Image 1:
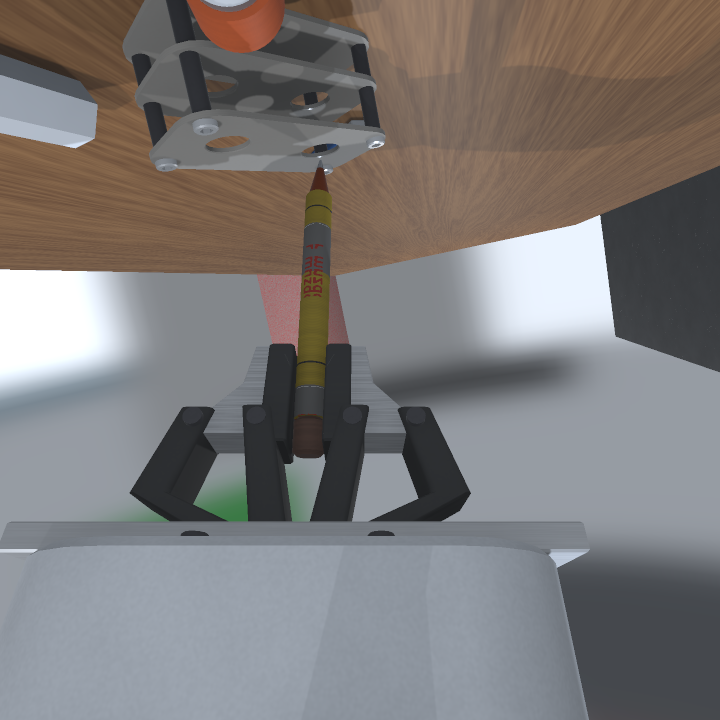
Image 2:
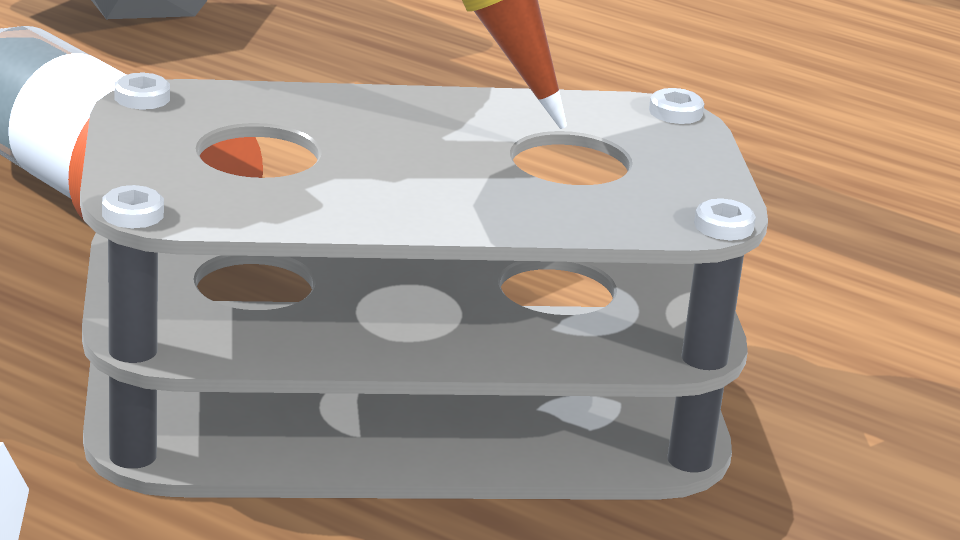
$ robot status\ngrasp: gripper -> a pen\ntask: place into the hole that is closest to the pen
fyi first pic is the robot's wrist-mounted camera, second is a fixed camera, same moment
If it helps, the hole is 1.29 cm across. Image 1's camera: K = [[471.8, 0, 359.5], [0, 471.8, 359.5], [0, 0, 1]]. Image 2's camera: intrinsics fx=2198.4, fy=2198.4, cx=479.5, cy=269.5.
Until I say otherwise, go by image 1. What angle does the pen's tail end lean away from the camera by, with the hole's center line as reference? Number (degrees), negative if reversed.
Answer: -30

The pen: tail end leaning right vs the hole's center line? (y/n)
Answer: No

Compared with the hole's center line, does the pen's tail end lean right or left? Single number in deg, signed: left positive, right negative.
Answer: 10

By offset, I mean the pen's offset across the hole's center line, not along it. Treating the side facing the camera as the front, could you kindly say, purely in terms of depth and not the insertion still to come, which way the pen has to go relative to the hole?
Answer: Toward the back

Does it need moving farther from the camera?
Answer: Yes.

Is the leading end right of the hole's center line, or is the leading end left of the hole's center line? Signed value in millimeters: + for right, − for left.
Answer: -0.5

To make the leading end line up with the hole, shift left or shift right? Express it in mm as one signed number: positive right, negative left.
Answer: 0.5
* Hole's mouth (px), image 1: (320, 151)
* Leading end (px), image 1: (320, 160)
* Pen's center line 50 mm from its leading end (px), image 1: (315, 291)
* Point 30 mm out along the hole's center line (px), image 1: (338, 241)
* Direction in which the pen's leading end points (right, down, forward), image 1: [0.00, -0.93, 0.38]
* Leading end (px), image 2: (563, 127)
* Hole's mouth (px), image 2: (571, 157)
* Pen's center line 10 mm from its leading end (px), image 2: (525, 44)
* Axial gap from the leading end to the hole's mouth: 3.4 mm
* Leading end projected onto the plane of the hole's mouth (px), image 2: (560, 155)
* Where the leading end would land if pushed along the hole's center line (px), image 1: (318, 150)

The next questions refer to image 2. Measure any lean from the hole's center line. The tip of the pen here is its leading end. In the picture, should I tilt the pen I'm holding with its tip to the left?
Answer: Yes

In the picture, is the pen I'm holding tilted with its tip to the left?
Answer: No
